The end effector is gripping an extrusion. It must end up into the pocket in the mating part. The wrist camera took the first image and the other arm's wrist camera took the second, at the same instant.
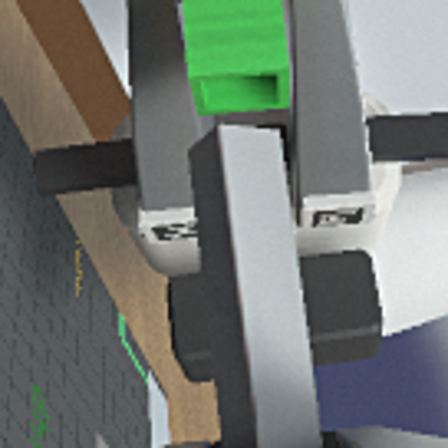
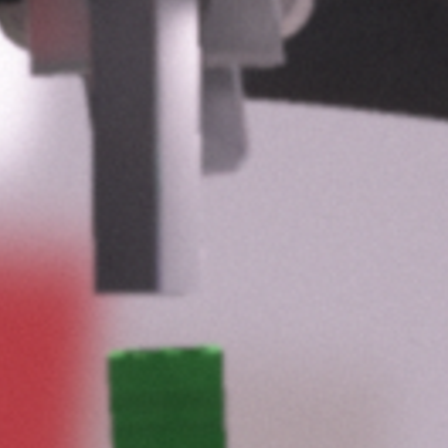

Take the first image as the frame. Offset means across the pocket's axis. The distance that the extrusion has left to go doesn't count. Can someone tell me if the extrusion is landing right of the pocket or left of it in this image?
It's landing left of it.
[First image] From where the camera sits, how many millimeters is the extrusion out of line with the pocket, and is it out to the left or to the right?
1.7 mm, to the left
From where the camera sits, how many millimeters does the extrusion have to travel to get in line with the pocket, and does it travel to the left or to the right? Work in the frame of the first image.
1.7 mm, to the right
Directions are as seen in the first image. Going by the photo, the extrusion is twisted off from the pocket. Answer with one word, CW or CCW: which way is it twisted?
CW
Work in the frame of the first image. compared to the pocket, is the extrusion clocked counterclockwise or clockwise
clockwise
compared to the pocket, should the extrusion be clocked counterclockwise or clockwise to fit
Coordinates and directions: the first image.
counterclockwise
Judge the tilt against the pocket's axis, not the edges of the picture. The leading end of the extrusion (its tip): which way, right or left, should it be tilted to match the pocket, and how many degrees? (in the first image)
Right, 2°
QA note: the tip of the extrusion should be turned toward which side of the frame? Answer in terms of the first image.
Right
